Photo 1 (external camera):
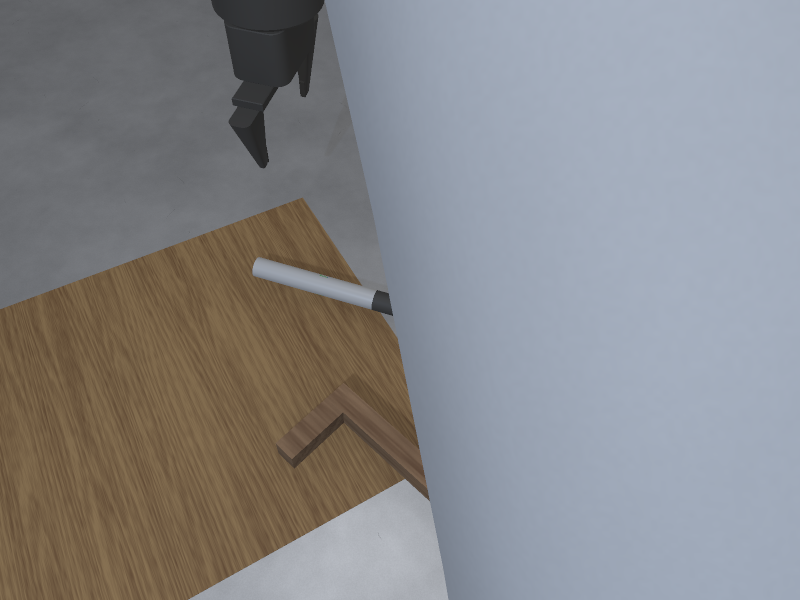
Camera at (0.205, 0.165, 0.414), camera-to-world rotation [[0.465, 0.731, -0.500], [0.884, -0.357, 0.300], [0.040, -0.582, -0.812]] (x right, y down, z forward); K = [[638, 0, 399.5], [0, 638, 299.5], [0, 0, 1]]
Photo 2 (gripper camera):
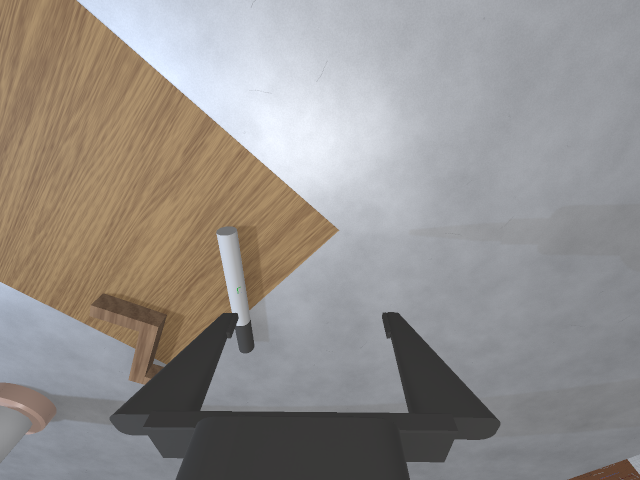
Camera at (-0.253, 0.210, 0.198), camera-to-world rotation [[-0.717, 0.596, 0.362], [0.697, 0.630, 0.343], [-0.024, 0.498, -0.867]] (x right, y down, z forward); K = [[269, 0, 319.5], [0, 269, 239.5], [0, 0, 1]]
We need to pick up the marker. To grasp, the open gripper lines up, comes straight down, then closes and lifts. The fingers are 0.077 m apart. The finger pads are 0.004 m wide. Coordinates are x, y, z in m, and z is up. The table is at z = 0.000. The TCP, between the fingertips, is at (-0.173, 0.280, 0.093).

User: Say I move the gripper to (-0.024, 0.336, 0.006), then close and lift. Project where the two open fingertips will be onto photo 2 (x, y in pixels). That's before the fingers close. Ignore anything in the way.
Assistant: (218, 351) and (289, 351)

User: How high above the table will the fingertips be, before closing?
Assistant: 0.006 m

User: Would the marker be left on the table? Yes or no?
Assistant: Yes

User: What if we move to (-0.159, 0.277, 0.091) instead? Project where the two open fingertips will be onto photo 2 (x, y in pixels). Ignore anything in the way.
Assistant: (218, 320) and (355, 320)

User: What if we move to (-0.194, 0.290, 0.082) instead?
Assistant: (280, 290) and (418, 289)
